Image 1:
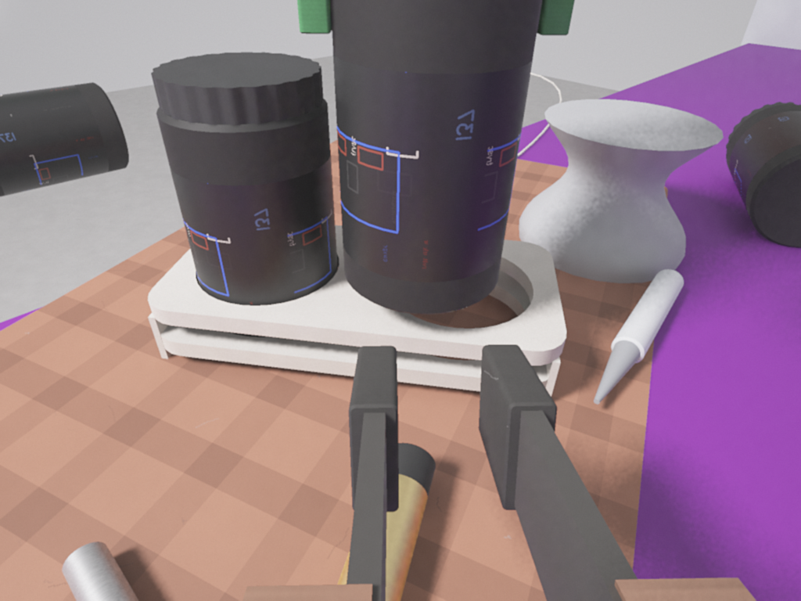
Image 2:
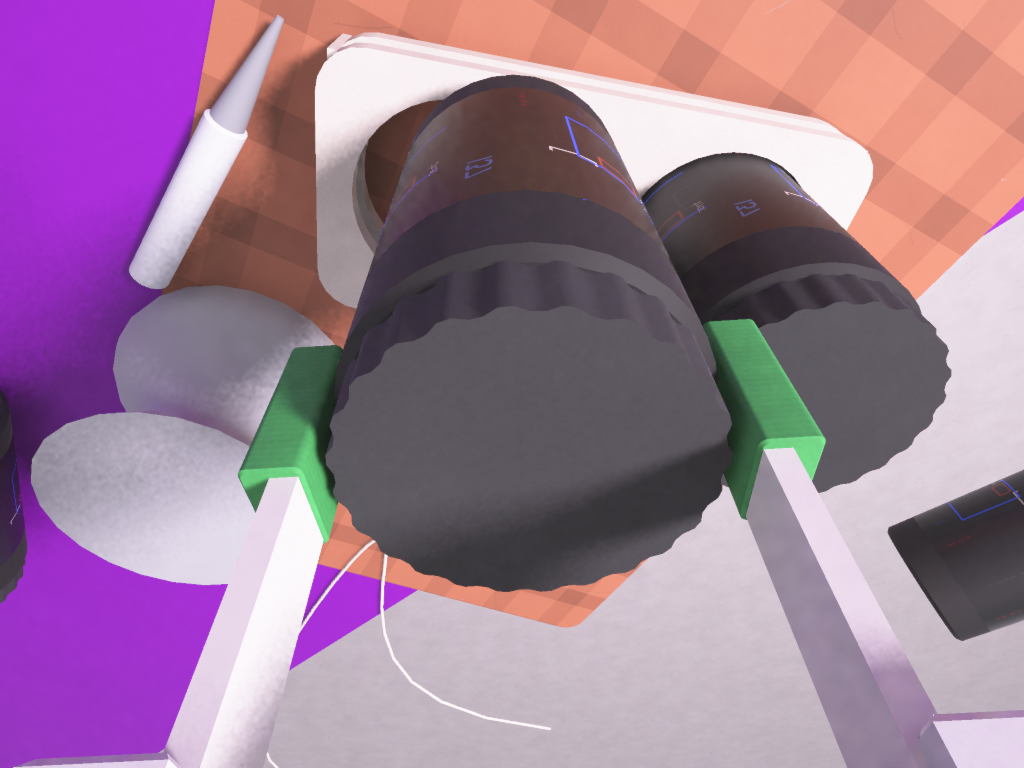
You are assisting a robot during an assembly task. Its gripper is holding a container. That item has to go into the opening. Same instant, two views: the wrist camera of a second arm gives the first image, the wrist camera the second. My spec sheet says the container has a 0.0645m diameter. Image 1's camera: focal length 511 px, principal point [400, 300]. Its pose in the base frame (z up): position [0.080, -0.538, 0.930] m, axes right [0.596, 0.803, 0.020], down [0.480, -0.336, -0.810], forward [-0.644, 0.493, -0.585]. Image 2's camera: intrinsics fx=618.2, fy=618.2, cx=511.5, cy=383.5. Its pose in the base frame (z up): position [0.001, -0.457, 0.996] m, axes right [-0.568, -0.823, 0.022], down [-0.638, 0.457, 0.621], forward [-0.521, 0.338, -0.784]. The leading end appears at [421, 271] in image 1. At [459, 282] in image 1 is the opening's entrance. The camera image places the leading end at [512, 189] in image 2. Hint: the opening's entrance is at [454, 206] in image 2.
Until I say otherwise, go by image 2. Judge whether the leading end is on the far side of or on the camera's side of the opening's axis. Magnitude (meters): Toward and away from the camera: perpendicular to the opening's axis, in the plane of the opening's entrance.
Camera's side, 0.0119 m

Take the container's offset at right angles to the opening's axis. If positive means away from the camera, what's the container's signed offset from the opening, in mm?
-11.9 mm

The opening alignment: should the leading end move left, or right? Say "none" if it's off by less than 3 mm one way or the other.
Left

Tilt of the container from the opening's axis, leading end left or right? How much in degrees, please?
0°

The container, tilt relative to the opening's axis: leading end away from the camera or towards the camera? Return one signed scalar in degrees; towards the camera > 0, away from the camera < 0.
0

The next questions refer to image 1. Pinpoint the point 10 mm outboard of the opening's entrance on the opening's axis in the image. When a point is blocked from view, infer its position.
[461, 264]

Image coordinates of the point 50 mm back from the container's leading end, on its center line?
[427, 155]

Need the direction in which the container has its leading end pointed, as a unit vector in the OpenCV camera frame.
[-0.02, 0.81, 0.59]

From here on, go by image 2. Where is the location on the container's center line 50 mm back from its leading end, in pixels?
[517, 268]

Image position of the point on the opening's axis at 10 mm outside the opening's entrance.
[452, 219]

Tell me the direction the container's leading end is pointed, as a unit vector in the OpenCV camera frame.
[-0.02, -0.62, 0.78]

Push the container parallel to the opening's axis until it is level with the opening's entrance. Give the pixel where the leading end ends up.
[511, 174]

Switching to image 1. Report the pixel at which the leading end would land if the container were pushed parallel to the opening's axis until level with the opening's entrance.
[419, 296]
